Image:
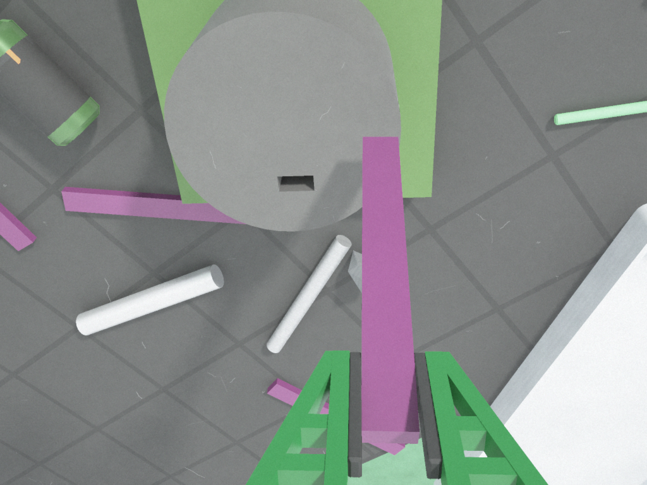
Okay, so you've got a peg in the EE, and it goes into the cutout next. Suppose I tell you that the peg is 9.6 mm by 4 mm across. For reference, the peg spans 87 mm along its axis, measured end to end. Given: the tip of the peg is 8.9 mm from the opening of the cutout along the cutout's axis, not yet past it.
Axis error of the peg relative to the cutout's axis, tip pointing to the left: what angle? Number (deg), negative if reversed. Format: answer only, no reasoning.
0
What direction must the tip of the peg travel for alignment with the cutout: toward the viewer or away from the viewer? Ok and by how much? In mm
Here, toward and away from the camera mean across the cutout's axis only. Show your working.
Tip at (380, 142), cutout at (295, 183)
Gap along the axis ≈ 8.9 mm
Pushed straight in, it lands at (379, 129)
Its miss has a component of 58.8 px toward the viewer
Scale that way ≈ 3.05 px/mm
Offset = 58.8 / 3.05 = 19.3 mm
Final answer: Away, 19.3 mm
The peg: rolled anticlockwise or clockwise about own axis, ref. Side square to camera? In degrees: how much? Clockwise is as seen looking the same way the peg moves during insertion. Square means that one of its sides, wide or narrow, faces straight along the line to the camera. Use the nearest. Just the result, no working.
Clockwise, 3°
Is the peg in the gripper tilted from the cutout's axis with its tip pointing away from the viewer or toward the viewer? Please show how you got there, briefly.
If it were straight, the peg would be seen about 26° from end-on
It's seen about 34° from end-on
Its rear end leans 34 - 26 = 8° away from the viewer, so its tip points toward the viewer
Final answer: Toward
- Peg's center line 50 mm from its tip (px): (384, 277)
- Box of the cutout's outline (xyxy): [277, 175, 314, 191]
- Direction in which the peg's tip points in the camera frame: [0.05, -0.69, 0.72]
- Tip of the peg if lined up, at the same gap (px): (293, 198)
